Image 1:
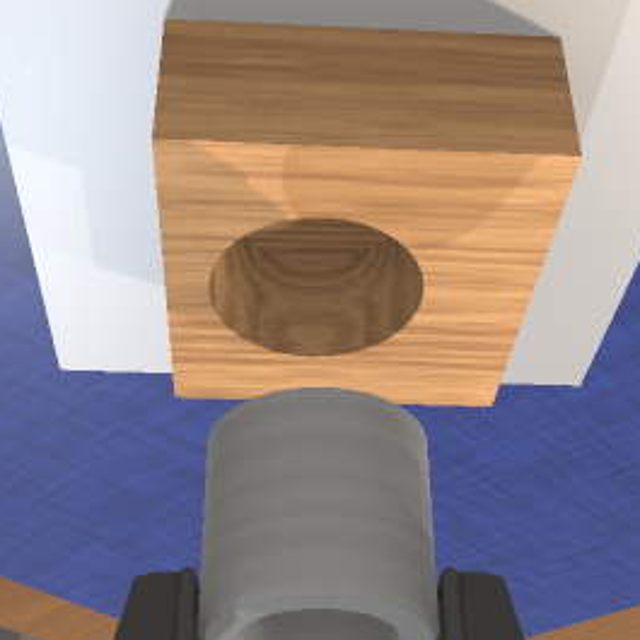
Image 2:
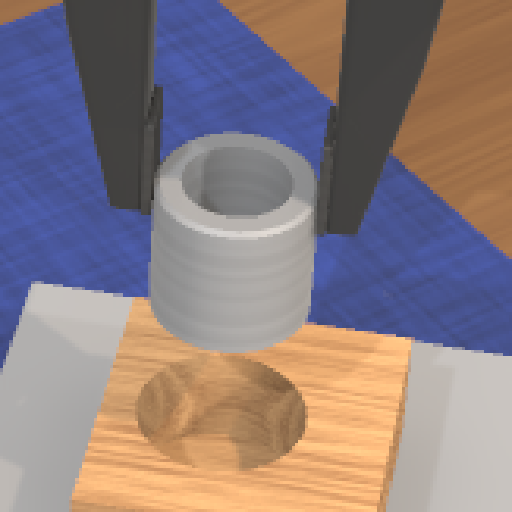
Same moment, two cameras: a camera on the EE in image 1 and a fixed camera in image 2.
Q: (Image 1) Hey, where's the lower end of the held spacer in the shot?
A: [317, 449]
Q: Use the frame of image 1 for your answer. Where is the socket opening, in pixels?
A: [316, 293]
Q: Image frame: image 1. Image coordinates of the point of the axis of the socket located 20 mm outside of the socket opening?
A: [317, 415]
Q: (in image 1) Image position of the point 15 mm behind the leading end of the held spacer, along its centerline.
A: [317, 558]
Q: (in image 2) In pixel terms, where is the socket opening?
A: [221, 412]
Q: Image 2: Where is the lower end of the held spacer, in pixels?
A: [229, 298]
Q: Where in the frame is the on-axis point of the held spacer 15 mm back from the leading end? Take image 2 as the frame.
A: [234, 229]
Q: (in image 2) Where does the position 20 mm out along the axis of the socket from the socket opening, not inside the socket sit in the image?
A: [227, 325]
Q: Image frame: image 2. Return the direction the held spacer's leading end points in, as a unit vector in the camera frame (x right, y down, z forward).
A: [-0.06, 0.80, 0.60]
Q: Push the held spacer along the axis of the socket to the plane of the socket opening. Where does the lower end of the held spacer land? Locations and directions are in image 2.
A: [221, 409]
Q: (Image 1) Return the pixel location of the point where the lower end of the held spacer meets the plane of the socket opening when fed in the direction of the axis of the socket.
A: [316, 289]
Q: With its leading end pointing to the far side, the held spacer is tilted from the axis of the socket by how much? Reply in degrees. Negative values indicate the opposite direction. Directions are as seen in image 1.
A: 0
